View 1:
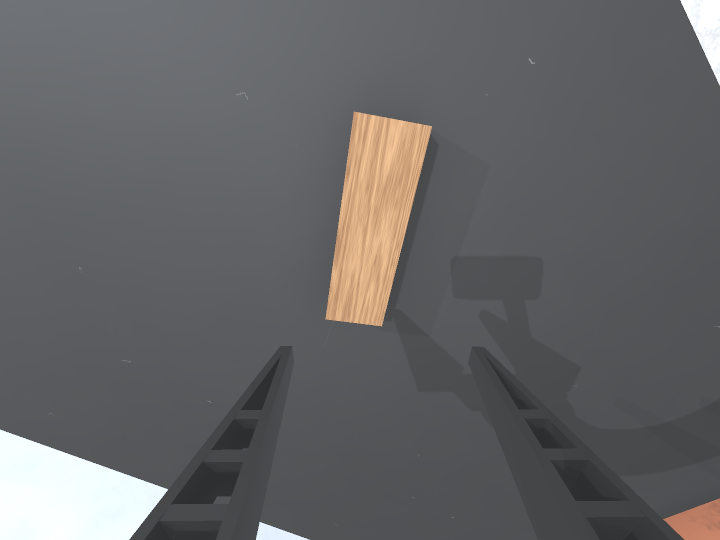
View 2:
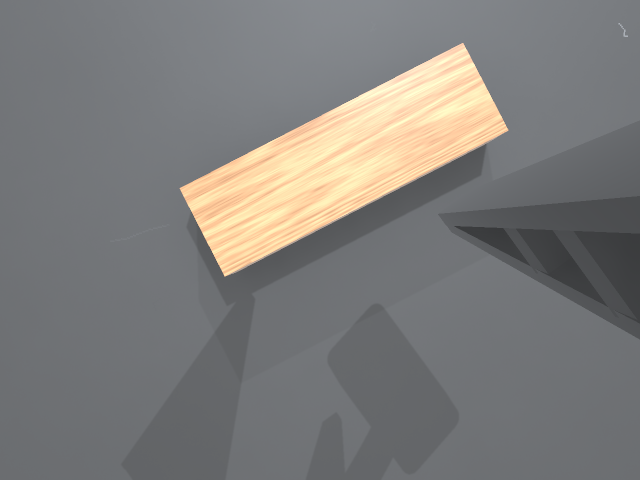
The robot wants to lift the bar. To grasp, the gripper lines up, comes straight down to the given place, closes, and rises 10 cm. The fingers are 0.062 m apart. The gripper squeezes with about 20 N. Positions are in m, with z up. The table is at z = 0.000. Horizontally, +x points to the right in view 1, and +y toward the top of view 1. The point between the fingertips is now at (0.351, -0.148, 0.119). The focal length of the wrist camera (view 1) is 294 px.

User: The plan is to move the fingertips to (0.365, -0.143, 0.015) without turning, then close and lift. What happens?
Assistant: A finger hits the bar on the way in.
